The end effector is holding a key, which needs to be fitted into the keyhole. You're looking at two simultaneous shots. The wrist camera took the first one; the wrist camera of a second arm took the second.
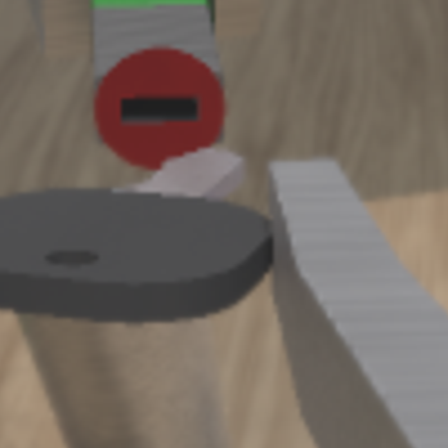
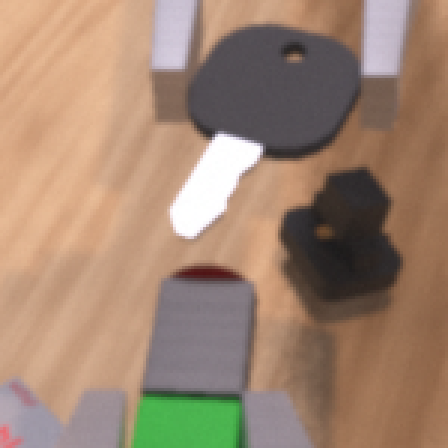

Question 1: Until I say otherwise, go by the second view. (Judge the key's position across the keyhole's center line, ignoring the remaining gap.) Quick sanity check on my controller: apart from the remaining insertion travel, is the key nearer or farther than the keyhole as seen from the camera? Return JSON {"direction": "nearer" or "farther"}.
{"direction": "farther"}

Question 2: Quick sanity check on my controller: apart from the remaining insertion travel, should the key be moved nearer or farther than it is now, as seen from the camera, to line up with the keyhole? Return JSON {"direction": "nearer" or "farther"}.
{"direction": "nearer"}

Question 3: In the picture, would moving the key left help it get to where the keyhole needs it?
No

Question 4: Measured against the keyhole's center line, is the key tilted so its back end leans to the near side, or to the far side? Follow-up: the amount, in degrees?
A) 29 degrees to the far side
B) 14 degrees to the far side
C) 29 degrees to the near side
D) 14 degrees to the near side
D

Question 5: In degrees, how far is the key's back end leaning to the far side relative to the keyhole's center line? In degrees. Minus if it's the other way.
-14

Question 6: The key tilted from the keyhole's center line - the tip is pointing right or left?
Left

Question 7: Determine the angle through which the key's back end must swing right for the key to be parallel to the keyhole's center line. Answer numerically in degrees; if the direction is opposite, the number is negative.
-18

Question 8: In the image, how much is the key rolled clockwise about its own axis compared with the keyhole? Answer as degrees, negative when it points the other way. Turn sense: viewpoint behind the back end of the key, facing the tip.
0

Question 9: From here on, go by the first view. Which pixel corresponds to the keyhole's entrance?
(159, 109)

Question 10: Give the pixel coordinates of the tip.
(216, 159)

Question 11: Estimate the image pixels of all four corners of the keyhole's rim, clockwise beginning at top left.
(120, 97), (198, 95), (199, 121), (120, 123)

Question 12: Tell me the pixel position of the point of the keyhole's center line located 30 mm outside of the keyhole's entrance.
(177, 248)

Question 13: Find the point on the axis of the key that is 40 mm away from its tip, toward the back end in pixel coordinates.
(63, 284)

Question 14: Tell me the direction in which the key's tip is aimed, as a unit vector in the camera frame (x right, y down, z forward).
[0.34, -0.08, 0.94]

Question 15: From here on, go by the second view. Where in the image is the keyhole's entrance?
(209, 299)

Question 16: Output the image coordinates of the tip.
(185, 237)

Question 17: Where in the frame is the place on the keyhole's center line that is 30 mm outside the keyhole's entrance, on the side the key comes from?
(229, 158)

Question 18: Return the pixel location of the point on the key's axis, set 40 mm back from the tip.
(298, 49)

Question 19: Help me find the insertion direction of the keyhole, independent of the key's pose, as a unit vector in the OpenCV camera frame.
[-0.12, 0.66, -0.74]

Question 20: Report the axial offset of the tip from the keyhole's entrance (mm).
12 mm

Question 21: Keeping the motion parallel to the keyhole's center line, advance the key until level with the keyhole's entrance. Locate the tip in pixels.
(175, 298)

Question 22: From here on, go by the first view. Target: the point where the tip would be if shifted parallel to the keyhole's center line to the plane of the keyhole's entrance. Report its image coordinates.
(206, 108)

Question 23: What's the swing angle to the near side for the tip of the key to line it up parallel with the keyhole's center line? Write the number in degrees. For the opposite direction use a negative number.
13

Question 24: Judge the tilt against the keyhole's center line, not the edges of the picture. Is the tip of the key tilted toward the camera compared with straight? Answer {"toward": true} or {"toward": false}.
{"toward": false}
